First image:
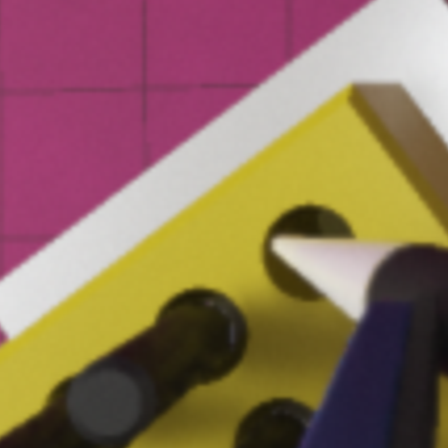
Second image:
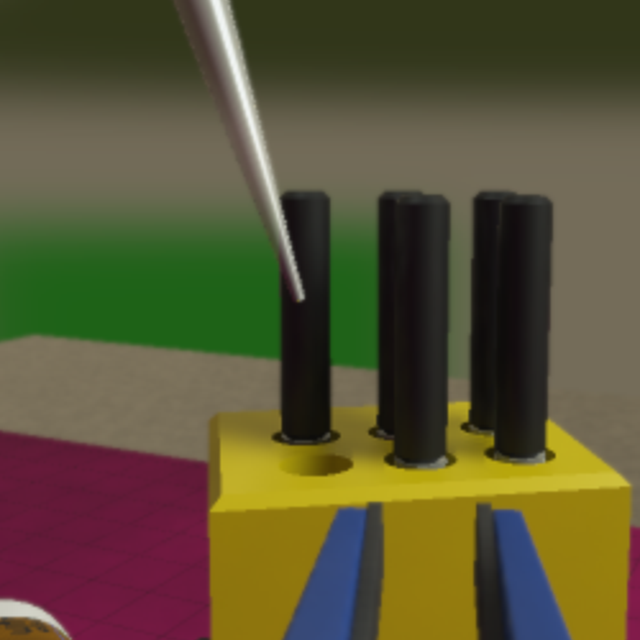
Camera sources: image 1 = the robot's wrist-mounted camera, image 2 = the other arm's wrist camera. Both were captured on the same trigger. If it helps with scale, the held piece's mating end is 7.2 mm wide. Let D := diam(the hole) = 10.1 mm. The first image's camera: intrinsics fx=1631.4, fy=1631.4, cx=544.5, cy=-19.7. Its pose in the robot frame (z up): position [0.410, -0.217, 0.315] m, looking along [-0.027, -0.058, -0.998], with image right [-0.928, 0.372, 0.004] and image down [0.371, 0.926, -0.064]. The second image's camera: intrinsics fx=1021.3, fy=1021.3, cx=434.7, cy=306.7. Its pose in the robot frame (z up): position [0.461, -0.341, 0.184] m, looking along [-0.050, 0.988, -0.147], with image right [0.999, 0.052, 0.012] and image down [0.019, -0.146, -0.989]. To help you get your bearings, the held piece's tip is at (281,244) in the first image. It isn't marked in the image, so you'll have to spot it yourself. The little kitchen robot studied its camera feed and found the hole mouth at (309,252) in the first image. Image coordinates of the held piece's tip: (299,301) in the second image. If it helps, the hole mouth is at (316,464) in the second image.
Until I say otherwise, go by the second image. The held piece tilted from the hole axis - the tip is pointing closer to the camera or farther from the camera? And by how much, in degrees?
10.4° closer
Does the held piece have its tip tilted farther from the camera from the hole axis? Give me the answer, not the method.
No
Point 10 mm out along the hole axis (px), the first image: (295,262)
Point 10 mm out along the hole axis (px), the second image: (315,392)
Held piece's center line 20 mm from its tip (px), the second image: (251,153)
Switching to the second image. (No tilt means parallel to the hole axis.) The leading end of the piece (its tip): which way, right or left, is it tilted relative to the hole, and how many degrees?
Right, 17.5°
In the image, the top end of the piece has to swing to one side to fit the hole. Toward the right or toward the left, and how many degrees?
Toward the right, 17.5°
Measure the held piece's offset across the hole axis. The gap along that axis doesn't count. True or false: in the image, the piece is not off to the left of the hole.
False
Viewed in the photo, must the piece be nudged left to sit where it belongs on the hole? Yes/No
No
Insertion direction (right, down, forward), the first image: [0.00, 0.06, 1.00]
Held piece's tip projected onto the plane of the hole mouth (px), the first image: (315,223)
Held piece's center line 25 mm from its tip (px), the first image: (345,270)
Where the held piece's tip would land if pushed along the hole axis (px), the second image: (300,470)
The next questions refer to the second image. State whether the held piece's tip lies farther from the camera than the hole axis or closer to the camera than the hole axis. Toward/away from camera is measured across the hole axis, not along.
Closer
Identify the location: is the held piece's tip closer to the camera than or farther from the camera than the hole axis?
Closer
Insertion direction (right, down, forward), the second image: [-0.01, 0.99, 0.15]
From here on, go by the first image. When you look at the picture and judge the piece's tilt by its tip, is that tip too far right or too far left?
The tip is too far left.
